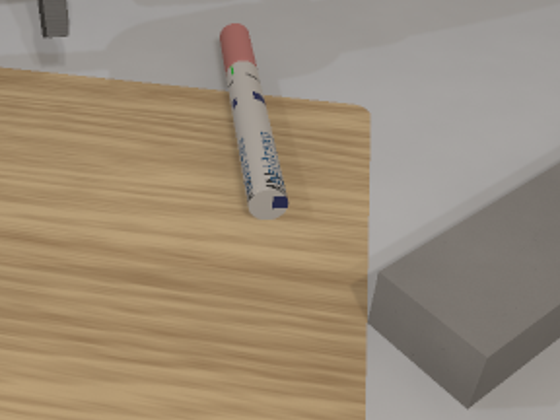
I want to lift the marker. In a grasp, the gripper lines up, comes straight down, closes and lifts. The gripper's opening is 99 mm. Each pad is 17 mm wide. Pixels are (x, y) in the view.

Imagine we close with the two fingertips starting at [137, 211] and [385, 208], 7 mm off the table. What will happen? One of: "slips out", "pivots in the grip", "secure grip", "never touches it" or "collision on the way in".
secure grip
